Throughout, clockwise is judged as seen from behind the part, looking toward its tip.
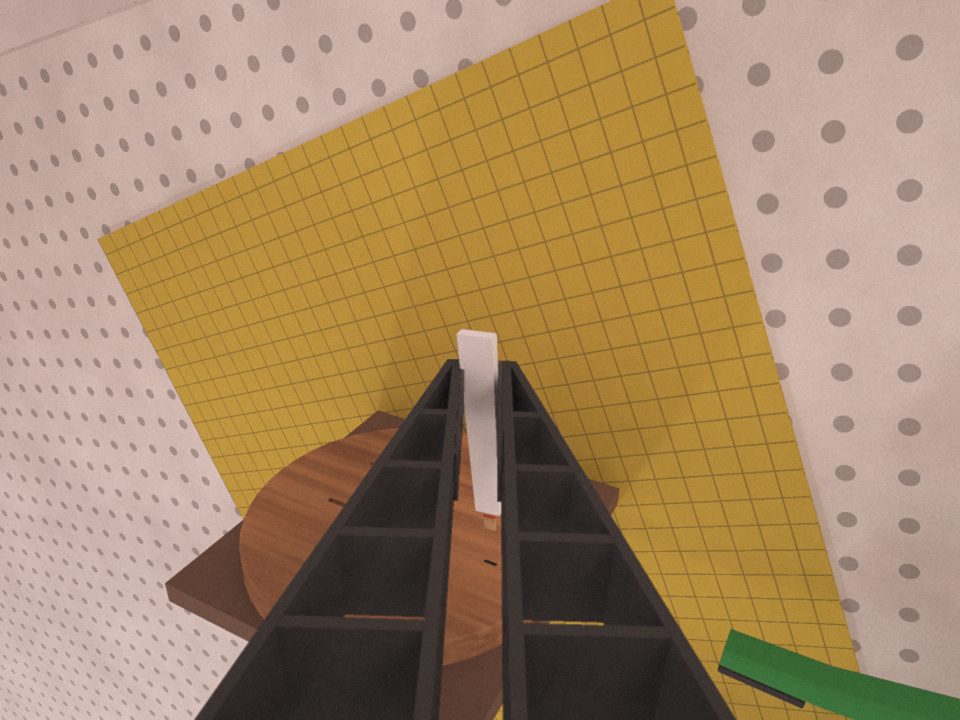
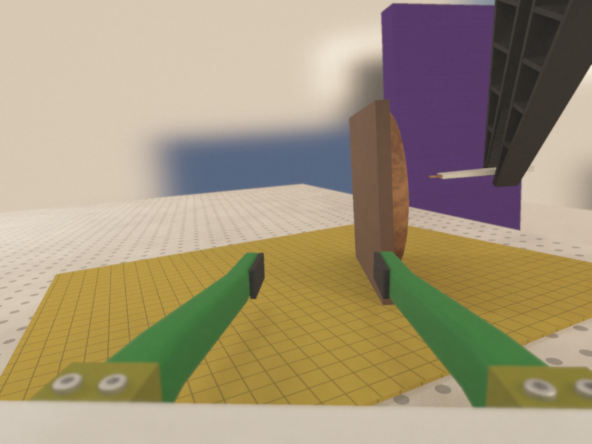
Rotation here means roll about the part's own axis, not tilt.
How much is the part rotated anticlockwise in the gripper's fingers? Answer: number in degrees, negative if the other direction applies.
-23
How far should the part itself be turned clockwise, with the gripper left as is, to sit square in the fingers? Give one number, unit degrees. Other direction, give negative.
-23
